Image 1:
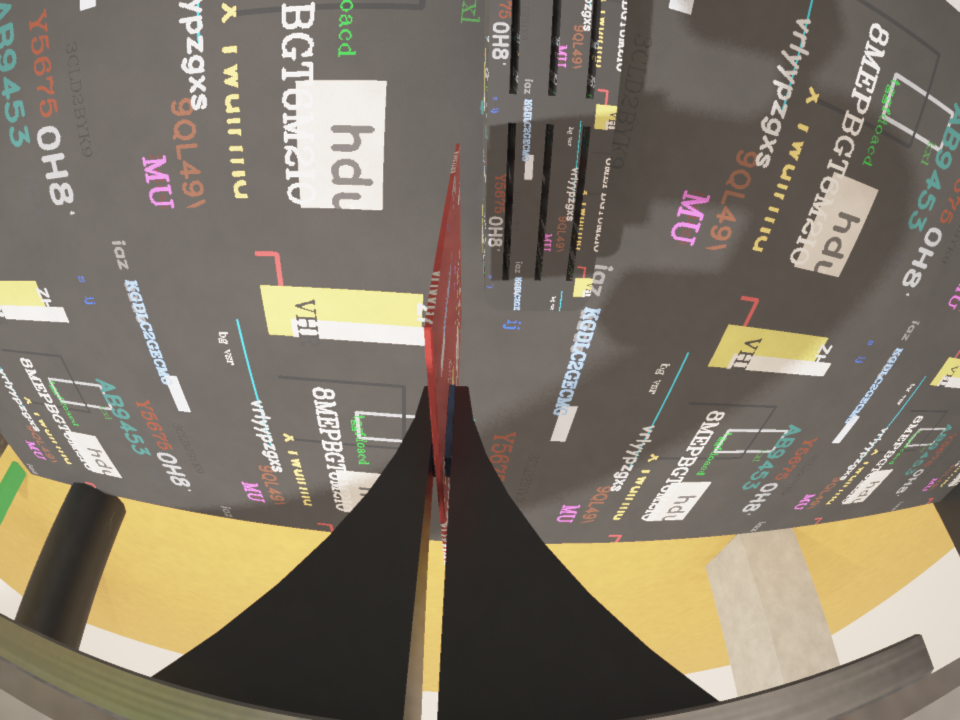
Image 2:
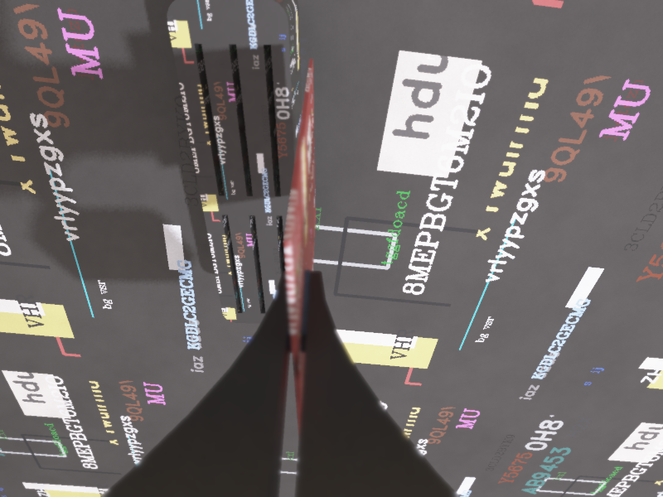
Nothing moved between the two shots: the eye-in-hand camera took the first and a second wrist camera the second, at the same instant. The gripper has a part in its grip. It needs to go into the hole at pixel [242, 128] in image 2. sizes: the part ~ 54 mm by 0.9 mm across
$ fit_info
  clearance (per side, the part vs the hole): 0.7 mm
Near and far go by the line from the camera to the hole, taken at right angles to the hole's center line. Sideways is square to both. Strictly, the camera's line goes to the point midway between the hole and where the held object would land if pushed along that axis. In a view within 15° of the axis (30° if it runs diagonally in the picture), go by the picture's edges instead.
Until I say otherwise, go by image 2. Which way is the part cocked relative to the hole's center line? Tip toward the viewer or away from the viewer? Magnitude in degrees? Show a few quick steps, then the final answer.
If it were straight, the part would be seen about 22° from end-on
It's seen about 25° from end-on
Its rear end leans 25 - 22 = 3° away from the viewer, so its tip points toward the viewer
Answer: 3° toward

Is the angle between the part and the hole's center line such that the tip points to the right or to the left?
left

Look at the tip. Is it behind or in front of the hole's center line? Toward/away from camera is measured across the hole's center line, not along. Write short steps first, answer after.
Image 2: tip at [313, 147], hole at [242, 128]
Image 1: tip at [459, 235], hole at [543, 207]
Let g be the gap along the axis, d the offset away from image 2's camera, and s the offset to the right in image 2
s ≈ 24.5 mm
In image 2 it looks -6.4 mm out along the axis: 0.39 g + 0.9 d - 0.18 s = -6.4
In image 1 it looks -0.2 mm out along the axis: 0.42 g - 0.67 d - 0.62 s = -0.2
Solving: g = 19.0 mm, d = -10.5 mm
Answer: in front
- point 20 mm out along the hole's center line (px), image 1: [553, 235]
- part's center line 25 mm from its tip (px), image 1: [455, 277]
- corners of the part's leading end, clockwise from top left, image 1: [456, 148], [459, 148], [461, 311], [458, 311]
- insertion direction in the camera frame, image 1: [-0.02, -0.66, 0.75]
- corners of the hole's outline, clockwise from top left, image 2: [228, 44], [236, 44], [252, 196], [246, 196]
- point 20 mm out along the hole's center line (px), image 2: [230, 149]
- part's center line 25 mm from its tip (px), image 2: [310, 186]
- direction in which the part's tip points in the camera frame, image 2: [0.00, -0.62, 0.79]
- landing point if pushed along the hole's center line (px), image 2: [315, 127]
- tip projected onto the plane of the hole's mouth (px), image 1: [460, 209]

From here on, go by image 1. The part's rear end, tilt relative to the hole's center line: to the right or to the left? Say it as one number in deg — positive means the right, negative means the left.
-1
